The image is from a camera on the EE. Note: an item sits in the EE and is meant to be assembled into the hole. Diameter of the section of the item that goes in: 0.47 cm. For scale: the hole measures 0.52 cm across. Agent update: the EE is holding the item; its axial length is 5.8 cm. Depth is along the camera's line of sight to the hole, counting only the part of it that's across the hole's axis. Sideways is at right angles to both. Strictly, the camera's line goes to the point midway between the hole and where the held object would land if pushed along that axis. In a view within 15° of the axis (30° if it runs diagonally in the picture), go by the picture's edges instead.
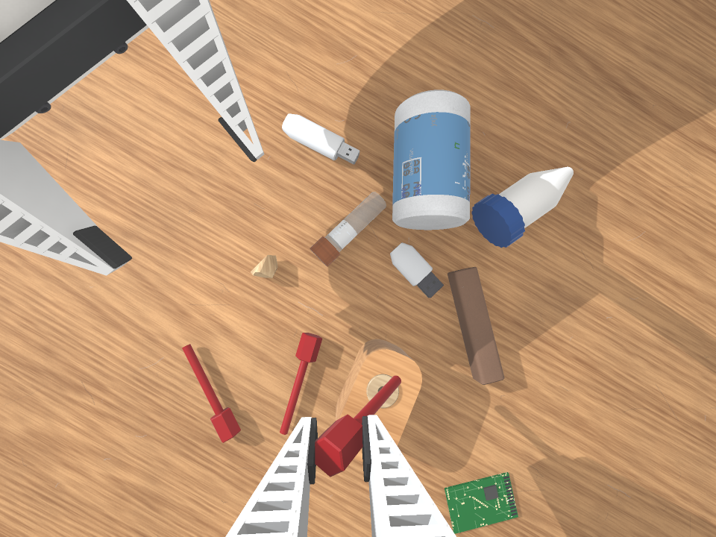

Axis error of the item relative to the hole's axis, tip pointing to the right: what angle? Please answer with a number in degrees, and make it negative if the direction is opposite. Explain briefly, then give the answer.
Tip at (396,380)
50 mm back along its center line: (341,441)
If it were straight, that would be at (426,427)
The difference has a component of 84.5 px to the left
At about 3.17 px/mm, that's 84.5 / 3.17 = 26.7 mm
Its rear end leans asin(26.7 / 50) = 32° that way, so its tip points to the right
=> +32
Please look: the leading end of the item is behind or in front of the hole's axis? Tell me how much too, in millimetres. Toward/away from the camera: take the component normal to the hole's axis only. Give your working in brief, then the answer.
Tip at (396,380), hole at (383,391)
Gap along the axis ≈ 12.4 mm
Pushed straight in, it lands at (392,373)
Its miss has a component of 11.8 px toward the viewer
Scale that way ≈ 1.98 px/mm
Offset = 11.8 / 1.98 = 6.0 mm
=> In front, 6.0 mm
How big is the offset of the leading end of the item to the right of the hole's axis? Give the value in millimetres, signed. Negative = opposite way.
+8.4
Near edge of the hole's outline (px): (380,387)
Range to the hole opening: 16.9 cm
